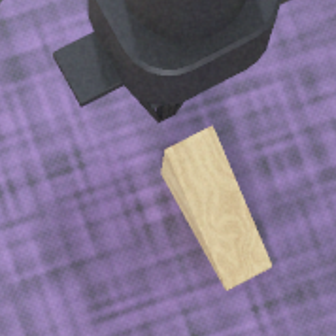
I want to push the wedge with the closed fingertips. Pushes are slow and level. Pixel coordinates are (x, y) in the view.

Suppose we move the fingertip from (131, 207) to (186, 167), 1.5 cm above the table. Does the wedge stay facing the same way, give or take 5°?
No
